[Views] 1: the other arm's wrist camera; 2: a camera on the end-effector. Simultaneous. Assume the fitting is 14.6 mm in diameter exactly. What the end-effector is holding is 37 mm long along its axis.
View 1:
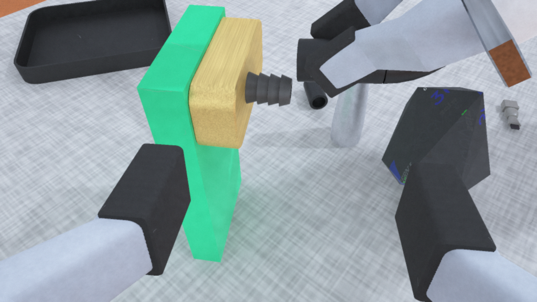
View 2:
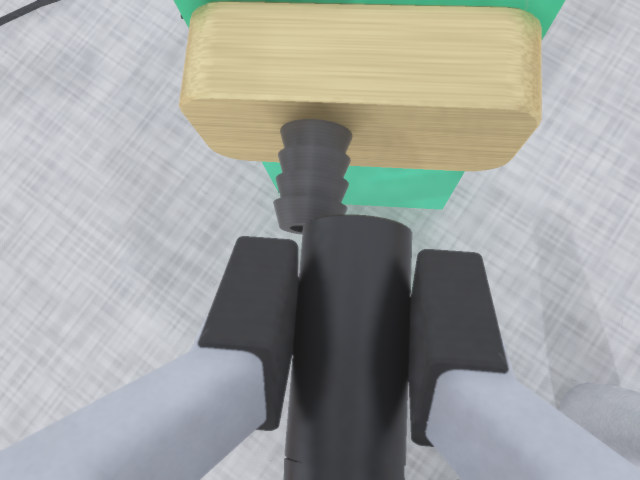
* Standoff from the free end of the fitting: 1.8 mm
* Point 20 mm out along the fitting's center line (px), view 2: (299, 333)
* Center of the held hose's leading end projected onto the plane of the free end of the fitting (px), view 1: (294, 60)

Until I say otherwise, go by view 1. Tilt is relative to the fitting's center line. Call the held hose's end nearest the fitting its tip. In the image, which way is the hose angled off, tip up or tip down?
Tip down
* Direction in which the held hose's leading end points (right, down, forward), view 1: [-0.99, -0.05, 0.14]
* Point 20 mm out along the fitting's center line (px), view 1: (335, 95)
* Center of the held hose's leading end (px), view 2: (357, 230)
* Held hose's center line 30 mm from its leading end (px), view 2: (347, 411)
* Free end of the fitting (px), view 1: (290, 91)
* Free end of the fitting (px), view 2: (308, 229)

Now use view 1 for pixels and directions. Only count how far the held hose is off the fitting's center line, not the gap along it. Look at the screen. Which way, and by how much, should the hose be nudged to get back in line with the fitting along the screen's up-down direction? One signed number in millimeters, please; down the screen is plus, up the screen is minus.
+14.0 mm

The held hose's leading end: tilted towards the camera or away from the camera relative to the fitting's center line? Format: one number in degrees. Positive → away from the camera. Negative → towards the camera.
2
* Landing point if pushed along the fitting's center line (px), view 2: (357, 220)
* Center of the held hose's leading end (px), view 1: (298, 60)
